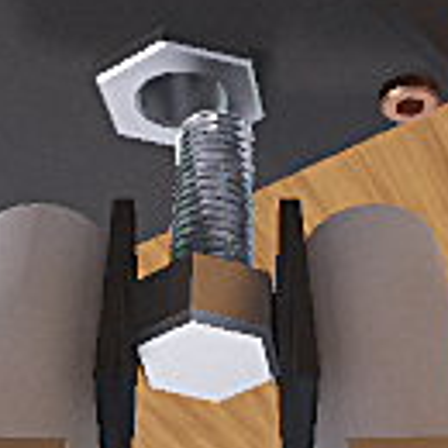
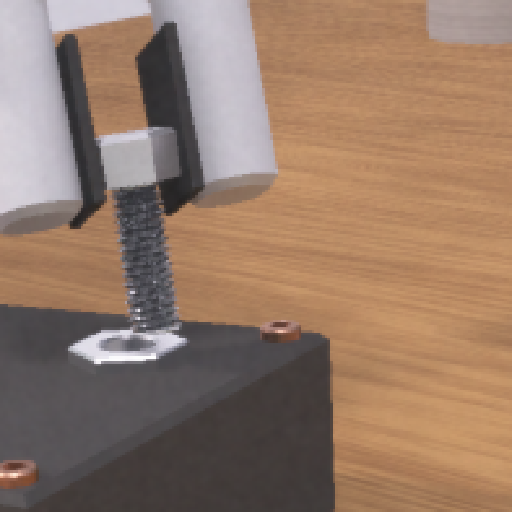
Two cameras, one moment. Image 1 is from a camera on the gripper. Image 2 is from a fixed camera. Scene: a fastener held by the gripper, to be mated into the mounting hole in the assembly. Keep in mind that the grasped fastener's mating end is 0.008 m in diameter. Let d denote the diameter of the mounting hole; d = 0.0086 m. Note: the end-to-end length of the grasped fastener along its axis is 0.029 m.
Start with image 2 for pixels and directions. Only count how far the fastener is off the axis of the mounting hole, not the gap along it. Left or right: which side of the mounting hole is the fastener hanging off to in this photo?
right

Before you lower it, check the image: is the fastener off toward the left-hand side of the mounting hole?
No

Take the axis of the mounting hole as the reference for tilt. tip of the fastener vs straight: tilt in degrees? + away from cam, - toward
-8°

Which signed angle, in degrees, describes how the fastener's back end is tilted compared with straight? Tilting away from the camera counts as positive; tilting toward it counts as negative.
+8°

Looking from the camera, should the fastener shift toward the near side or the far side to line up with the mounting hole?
Far side

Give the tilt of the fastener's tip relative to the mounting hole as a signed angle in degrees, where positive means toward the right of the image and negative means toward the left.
+5°

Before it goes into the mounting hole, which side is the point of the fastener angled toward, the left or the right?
It's angled toward the right.
